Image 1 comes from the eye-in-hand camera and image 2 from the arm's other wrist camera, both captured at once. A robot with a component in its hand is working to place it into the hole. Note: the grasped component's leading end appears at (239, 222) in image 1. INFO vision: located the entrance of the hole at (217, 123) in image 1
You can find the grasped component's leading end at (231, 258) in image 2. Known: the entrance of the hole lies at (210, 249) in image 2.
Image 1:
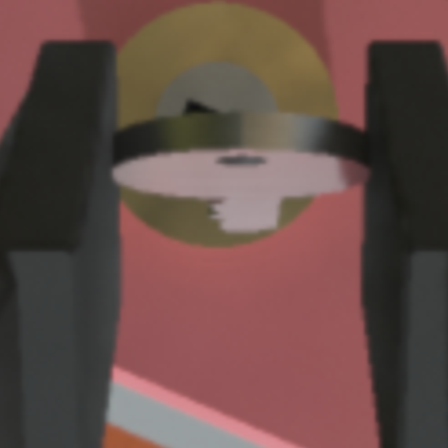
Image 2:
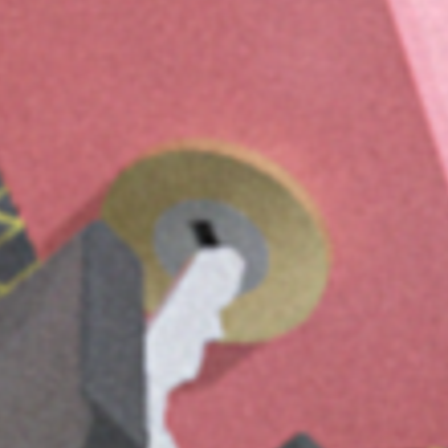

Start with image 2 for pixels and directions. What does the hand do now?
Swing the component's back end 4.6° right and 8.8° towards the camera, pivoting on its tip. Turn it 23.0° clockwise, as seen from its back end. Move the component 2 mm left and 10 mm away from the camera. Then push it straight in.
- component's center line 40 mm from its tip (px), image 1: (241, 133)
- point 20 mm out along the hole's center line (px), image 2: (150, 370)
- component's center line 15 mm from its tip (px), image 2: (164, 365)
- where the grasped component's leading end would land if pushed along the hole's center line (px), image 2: (262, 192)
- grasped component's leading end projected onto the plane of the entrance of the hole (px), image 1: (239, 220)
